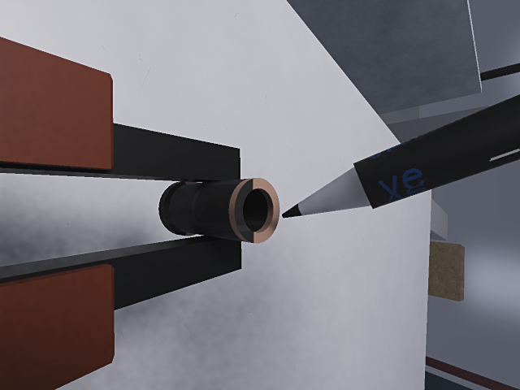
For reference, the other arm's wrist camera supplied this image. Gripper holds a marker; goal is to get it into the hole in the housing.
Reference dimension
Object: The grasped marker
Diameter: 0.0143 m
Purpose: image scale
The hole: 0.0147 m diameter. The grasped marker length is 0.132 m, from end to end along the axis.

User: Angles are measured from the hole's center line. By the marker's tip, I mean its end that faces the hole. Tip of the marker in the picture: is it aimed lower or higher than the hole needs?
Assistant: lower
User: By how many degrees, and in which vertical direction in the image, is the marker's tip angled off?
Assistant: 22° down
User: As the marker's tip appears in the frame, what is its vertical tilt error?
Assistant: Tip tilted down
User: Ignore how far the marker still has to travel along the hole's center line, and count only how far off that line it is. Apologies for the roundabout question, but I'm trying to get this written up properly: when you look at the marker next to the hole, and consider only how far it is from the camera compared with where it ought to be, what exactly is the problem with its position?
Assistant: It's too far from the camera
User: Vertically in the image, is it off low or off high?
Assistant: Low
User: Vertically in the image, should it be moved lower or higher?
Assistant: Higher
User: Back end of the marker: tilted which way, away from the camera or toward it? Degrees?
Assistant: Away from the camera, 18°
